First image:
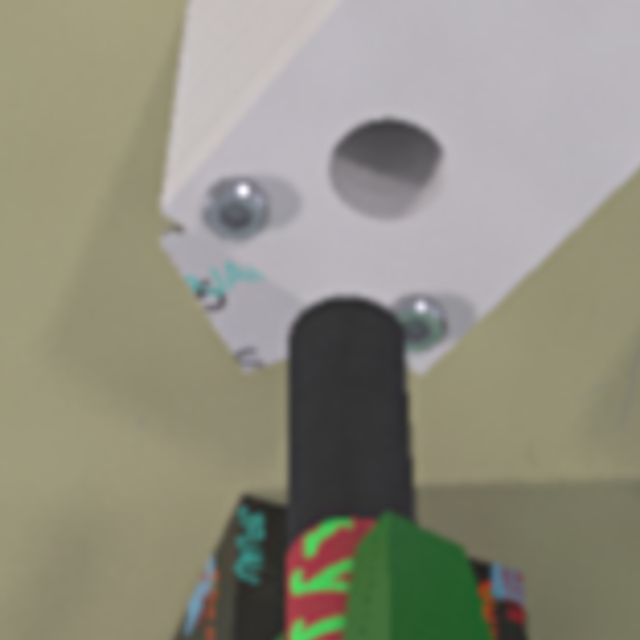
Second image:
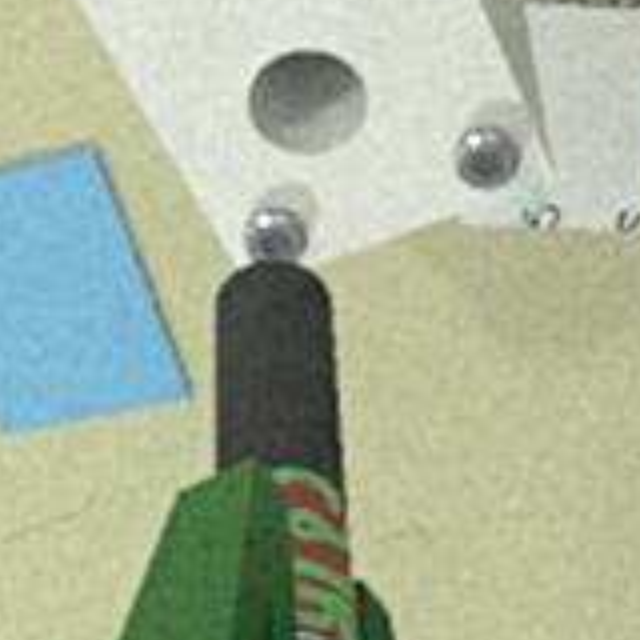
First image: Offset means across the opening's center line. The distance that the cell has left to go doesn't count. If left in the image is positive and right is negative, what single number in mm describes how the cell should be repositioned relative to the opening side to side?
-3.9 mm
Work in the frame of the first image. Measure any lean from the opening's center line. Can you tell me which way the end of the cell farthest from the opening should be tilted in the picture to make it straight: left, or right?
Left
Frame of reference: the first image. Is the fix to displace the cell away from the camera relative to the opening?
Yes
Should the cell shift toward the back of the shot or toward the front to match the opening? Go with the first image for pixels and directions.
Toward the back
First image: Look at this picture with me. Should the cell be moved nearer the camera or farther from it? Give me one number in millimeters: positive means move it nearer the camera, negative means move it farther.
-1.6 mm
